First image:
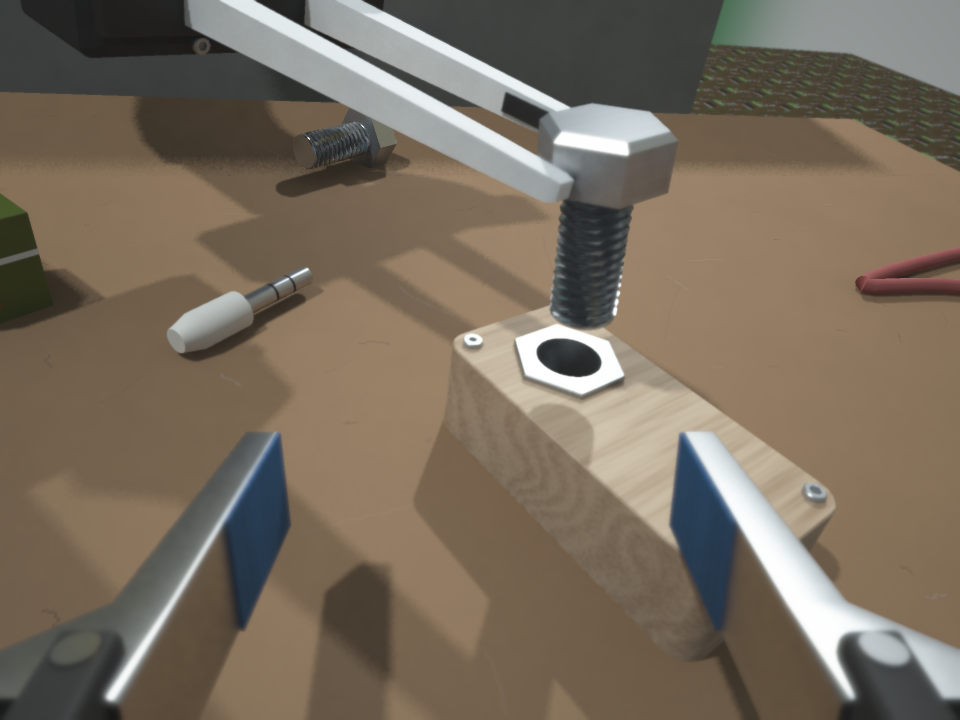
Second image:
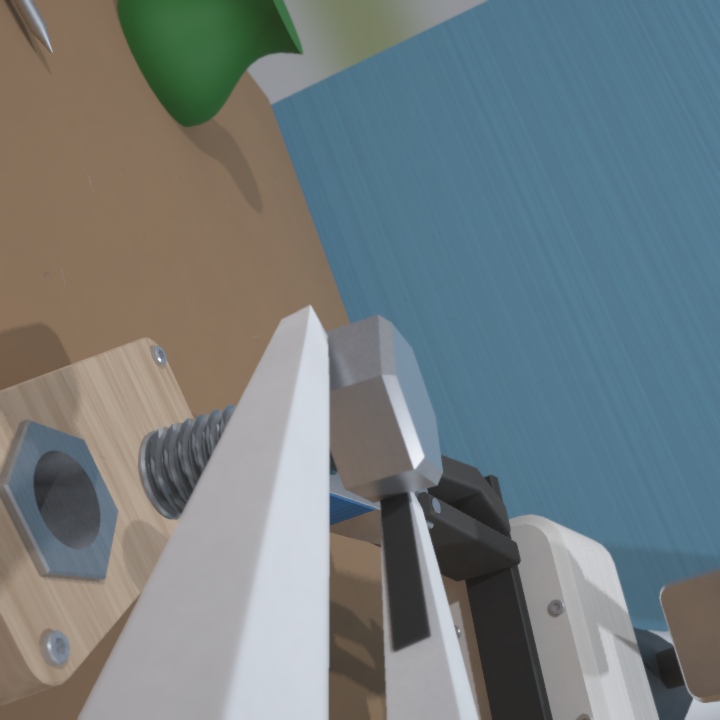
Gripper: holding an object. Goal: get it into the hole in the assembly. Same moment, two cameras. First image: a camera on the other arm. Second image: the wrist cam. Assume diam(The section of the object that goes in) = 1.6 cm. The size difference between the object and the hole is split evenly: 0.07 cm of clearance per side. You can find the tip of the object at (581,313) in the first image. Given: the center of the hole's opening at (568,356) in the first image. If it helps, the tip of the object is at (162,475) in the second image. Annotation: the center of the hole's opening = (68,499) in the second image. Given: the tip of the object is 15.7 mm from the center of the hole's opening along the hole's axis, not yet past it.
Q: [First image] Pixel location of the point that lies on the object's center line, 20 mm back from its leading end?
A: (592,237)
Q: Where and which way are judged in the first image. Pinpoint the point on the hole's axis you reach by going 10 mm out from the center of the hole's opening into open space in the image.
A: (576,324)
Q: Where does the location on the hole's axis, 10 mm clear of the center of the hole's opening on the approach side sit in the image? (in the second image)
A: (119,478)
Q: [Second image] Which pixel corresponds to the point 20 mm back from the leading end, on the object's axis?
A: (269,443)
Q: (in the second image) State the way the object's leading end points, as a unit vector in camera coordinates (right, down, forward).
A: [-0.93, 0.30, 0.22]
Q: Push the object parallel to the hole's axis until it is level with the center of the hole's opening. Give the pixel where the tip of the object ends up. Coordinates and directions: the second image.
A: (83,507)
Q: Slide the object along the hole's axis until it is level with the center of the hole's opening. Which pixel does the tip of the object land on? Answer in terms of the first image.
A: (569,365)
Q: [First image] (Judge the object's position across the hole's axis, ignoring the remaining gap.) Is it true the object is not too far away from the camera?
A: Yes
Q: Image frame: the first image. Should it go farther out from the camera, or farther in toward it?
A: Farther out from the camera, 3.9 mm.
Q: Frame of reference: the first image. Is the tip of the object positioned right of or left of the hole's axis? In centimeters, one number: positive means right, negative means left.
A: 0.06
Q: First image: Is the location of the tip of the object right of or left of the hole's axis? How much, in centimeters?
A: 0.06 cm right
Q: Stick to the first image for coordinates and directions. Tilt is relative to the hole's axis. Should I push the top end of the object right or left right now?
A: Right
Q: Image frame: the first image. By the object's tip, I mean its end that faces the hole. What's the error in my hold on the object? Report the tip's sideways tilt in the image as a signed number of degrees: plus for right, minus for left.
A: 5°
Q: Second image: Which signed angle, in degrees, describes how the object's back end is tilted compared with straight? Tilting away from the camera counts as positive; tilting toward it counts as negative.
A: -3°
